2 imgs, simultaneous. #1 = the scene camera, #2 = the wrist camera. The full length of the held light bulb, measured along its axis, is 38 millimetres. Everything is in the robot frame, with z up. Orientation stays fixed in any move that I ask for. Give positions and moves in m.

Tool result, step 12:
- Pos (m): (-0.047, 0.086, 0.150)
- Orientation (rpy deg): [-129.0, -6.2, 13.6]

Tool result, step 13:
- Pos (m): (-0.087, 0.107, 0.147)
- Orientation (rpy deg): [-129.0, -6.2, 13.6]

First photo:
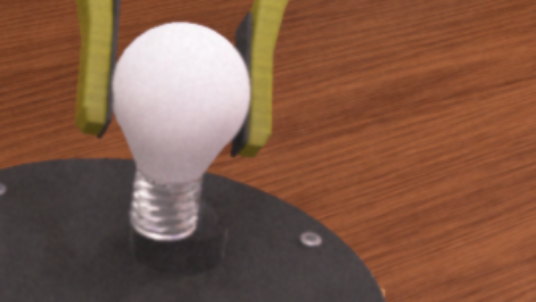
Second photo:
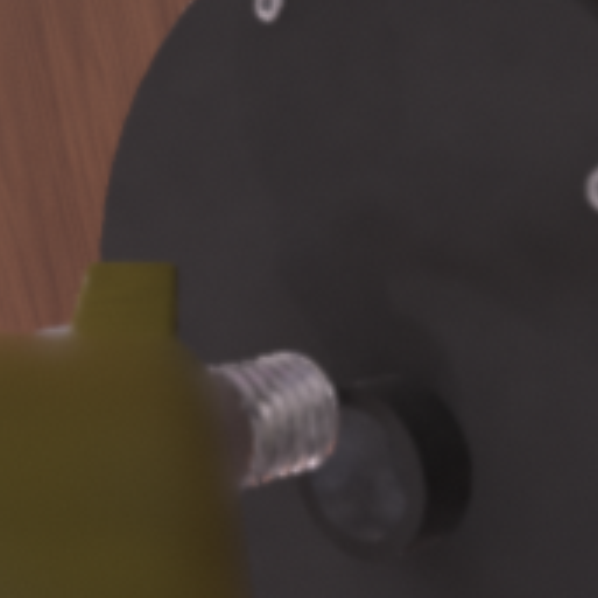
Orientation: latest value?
[-129.0, -6.2, 13.6]
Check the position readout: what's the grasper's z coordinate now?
0.147
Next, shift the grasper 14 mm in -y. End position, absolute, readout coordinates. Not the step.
(-0.087, 0.093, 0.147)
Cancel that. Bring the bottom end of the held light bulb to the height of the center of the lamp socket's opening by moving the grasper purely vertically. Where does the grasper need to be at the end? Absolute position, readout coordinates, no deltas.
(-0.087, 0.107, 0.145)
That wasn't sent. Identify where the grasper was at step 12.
(-0.047, 0.086, 0.150)
